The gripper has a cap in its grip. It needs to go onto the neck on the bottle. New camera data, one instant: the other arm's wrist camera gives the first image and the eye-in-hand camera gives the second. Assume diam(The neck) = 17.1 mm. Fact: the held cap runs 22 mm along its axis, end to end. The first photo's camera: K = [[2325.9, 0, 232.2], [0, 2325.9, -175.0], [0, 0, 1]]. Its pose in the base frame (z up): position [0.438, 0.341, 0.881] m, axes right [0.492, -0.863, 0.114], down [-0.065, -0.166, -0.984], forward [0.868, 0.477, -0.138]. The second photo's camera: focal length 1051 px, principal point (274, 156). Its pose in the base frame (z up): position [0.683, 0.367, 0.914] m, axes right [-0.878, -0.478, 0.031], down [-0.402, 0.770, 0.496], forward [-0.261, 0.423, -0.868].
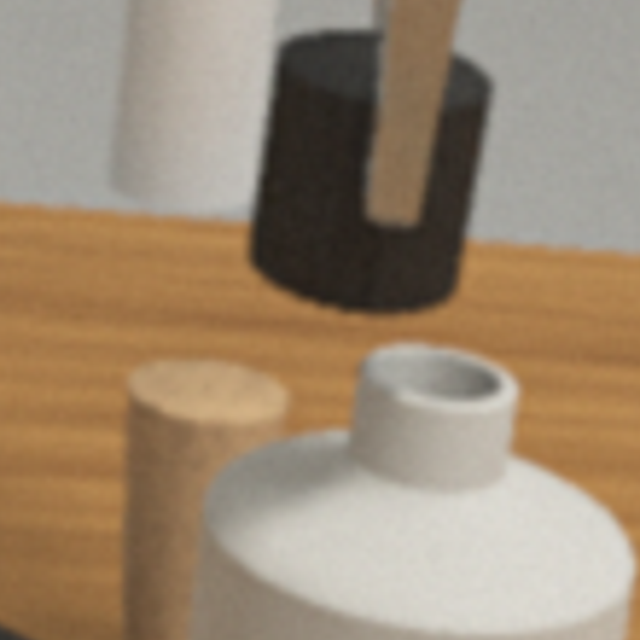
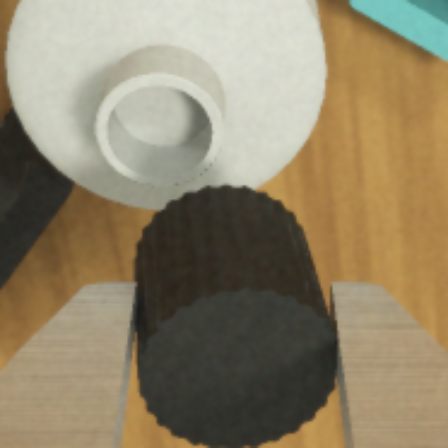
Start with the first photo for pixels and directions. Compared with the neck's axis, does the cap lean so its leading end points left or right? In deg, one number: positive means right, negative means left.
-2

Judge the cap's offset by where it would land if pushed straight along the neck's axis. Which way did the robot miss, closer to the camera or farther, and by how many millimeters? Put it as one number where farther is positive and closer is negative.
-9 mm

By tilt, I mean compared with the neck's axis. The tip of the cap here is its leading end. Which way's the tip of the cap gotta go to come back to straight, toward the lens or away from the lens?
Toward

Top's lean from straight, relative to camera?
6° toward the camera.

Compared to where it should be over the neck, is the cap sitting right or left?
left

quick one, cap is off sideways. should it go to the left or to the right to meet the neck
to the right

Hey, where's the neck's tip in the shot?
(437, 375)

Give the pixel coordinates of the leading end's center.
(351, 267)

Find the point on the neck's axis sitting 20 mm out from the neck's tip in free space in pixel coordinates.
(461, 195)

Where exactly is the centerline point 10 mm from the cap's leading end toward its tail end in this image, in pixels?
(366, 177)

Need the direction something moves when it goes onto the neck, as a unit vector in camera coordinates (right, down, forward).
[-0.11, 0.98, 0.14]

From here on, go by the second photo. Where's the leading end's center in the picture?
(221, 260)

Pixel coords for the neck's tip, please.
(159, 133)

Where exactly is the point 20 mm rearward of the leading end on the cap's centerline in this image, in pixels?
(238, 361)

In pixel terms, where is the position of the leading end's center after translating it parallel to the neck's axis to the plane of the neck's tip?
(223, 203)

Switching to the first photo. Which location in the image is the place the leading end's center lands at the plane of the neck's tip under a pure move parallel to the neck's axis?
(336, 391)
